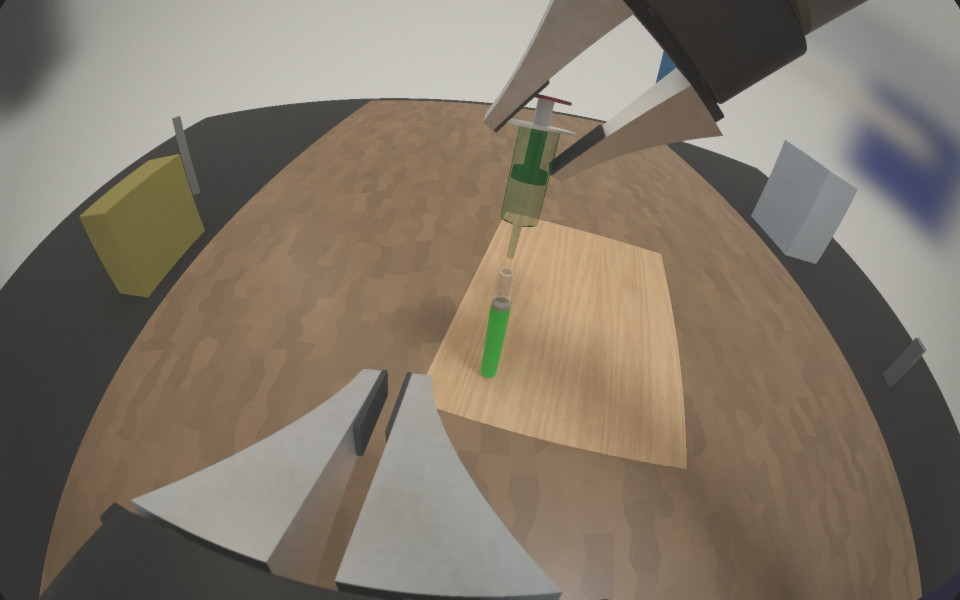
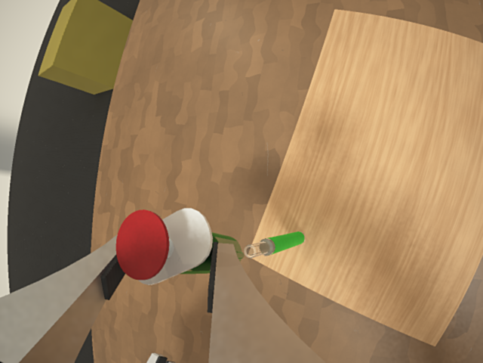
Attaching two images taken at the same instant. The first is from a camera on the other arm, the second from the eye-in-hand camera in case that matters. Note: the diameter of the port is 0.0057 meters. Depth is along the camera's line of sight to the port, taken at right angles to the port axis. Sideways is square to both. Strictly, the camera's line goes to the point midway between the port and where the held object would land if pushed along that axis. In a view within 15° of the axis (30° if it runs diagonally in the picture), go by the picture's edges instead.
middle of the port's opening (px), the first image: (507, 271)
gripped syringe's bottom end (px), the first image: (510, 257)
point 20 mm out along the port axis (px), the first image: (511, 244)
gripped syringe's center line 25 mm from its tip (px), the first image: (519, 216)
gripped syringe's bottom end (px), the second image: (241, 255)
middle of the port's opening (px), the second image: (250, 251)
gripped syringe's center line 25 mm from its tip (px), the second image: (223, 254)
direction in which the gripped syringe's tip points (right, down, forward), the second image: [0.40, 0.27, 0.88]
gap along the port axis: 11.7 mm
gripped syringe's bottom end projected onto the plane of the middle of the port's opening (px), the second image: (249, 253)
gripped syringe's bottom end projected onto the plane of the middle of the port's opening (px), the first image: (507, 272)
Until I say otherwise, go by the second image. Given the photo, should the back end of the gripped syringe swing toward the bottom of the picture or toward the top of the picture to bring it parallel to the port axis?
down
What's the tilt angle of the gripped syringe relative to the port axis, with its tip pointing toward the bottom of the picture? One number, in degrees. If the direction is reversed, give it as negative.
8
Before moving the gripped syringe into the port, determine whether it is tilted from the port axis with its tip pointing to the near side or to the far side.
far side
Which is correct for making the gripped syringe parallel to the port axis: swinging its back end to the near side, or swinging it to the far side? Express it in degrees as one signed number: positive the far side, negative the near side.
9
